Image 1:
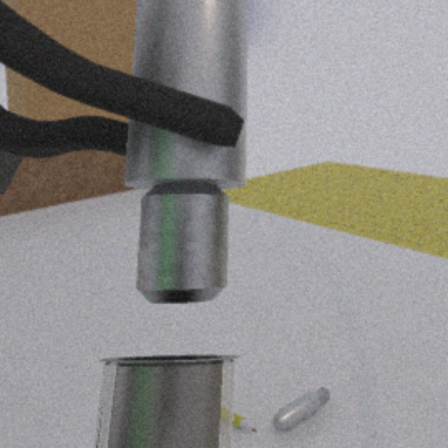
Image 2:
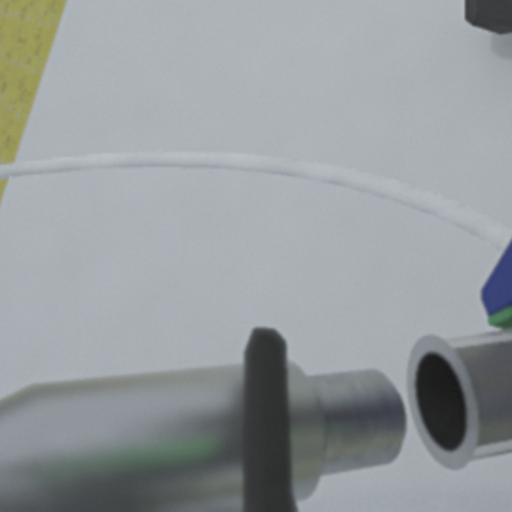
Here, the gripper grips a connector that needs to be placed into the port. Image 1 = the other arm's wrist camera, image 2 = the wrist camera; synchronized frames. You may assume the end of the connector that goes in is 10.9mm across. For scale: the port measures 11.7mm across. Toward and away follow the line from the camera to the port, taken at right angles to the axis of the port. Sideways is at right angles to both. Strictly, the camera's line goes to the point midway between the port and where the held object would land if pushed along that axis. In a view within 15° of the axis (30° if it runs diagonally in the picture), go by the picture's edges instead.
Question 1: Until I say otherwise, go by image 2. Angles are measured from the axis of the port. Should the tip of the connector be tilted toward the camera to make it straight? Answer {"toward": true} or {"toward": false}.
{"toward": true}
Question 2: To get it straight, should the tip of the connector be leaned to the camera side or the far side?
Lean it 7° to the camera side.
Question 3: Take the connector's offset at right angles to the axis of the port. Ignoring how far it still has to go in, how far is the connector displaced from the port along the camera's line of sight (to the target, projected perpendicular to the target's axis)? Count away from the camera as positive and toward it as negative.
+2.5 mm
